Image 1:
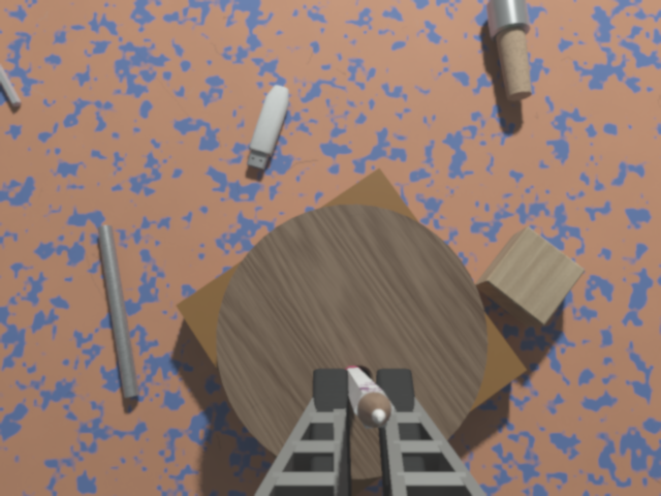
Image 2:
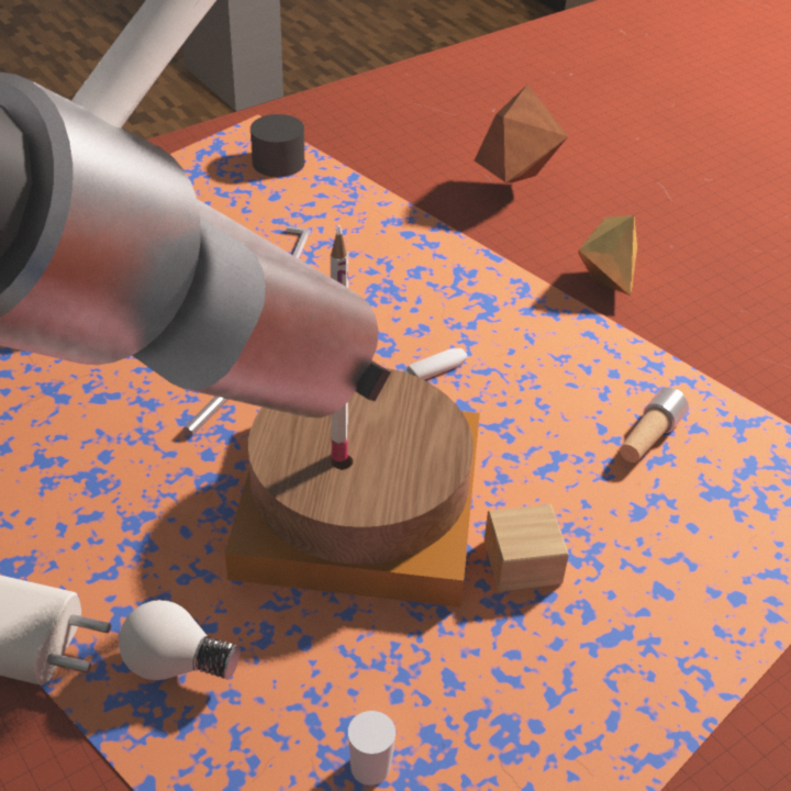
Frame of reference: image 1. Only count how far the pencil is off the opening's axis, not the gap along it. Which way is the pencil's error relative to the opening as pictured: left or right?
Left
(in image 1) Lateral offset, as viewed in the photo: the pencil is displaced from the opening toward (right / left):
Left
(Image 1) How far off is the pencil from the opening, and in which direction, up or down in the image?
1.2 mm up
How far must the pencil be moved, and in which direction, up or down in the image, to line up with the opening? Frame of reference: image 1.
1.2 mm down
